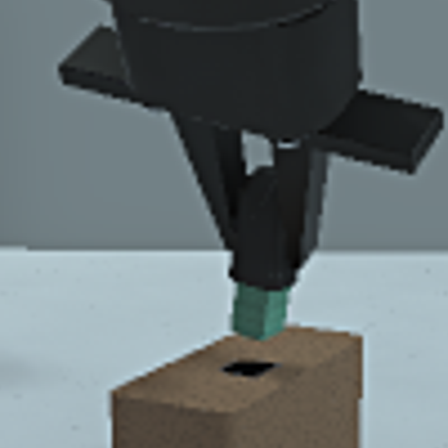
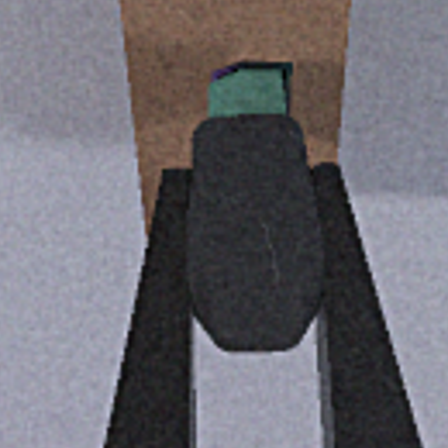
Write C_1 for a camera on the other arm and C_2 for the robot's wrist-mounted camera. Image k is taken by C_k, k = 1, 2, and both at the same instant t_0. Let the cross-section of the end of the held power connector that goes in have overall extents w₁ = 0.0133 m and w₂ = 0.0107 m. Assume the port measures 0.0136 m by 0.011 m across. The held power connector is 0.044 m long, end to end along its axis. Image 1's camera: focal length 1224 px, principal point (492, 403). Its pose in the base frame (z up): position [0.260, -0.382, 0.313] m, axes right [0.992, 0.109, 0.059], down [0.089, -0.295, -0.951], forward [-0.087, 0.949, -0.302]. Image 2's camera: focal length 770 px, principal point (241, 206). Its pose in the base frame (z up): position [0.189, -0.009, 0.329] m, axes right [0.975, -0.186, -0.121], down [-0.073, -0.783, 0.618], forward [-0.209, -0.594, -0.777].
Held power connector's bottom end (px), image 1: (255, 331)
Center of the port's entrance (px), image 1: (247, 368)
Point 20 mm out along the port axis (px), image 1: (247, 295)
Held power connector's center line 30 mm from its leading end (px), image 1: (270, 224)
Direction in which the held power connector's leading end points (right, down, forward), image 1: [-0.20, 0.92, 0.33]
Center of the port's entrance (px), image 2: (251, 103)
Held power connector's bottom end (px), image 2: (245, 108)
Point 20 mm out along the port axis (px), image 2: (236, 172)
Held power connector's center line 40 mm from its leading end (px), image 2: (256, 292)
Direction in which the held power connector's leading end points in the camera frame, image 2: [-0.03, -0.62, 0.79]
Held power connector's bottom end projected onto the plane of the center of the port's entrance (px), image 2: (251, 79)
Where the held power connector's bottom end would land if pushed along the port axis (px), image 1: (255, 364)
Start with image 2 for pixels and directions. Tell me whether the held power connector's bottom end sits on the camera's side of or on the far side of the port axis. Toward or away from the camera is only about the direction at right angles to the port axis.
Camera's side
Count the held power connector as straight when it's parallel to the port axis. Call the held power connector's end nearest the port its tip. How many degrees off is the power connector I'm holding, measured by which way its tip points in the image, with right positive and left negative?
-8.3°
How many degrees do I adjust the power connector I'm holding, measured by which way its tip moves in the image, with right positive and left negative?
8.3°
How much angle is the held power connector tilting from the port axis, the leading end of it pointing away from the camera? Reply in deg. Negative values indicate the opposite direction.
1.8
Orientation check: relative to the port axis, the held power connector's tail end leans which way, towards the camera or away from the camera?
Towards
